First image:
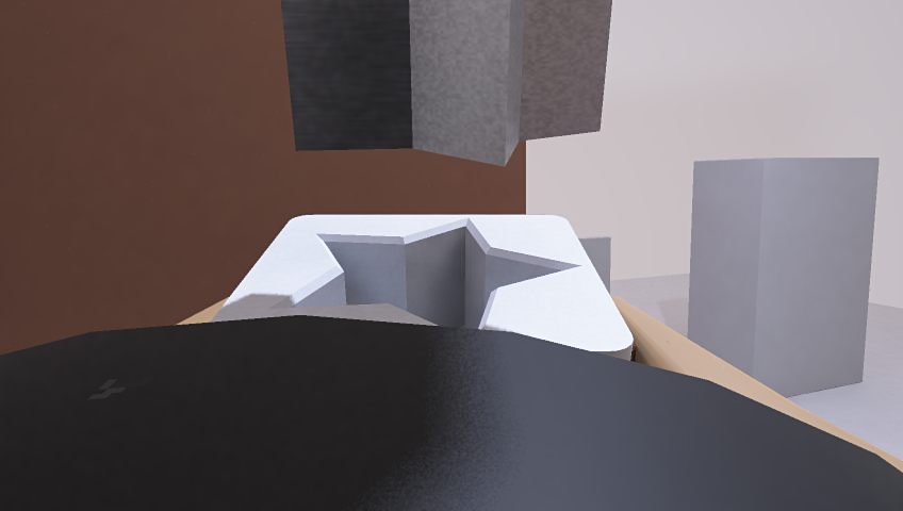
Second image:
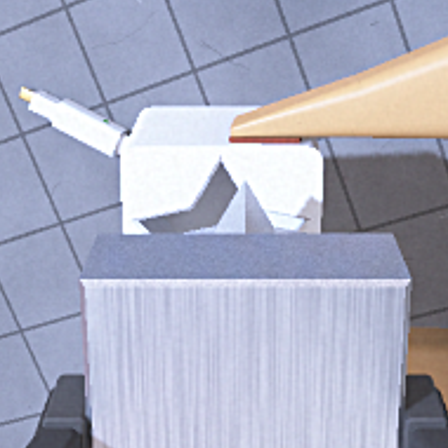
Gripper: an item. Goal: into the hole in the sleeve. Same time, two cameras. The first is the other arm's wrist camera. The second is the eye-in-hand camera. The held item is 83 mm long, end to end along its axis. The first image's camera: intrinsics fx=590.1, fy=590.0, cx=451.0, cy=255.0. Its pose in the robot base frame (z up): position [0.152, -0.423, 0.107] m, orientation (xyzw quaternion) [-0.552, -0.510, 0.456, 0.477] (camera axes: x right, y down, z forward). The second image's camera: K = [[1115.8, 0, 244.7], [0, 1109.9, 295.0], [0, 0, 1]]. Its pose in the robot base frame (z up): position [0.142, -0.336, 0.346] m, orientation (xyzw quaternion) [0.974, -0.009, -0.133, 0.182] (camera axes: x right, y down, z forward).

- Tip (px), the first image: (444,131)
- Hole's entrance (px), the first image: (423,265)
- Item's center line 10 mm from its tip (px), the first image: (443,48)
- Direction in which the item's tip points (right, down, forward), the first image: [0.00, 0.93, 0.38]
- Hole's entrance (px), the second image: (222,247)
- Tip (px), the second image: (245,262)
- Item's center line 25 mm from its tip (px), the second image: (245,301)
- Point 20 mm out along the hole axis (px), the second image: (220,274)
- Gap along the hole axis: 21.3 mm
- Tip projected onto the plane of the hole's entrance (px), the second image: (245,235)
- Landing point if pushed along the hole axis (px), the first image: (444,281)
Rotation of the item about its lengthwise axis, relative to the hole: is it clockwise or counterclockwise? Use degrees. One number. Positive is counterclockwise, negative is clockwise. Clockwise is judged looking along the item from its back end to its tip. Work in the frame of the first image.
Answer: 0
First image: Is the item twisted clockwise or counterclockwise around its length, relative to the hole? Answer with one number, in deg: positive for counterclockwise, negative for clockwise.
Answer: 0
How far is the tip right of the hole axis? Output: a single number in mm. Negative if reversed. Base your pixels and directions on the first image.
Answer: 3.1
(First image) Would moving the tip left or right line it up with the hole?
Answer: Left
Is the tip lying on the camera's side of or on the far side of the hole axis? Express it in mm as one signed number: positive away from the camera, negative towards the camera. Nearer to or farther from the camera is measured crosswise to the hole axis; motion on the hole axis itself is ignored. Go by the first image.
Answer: -5.8
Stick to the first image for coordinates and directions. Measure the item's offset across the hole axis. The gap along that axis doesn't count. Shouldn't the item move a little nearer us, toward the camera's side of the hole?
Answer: No
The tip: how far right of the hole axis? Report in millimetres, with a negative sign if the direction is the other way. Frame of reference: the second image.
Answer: 5.6
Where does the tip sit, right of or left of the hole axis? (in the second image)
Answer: Right
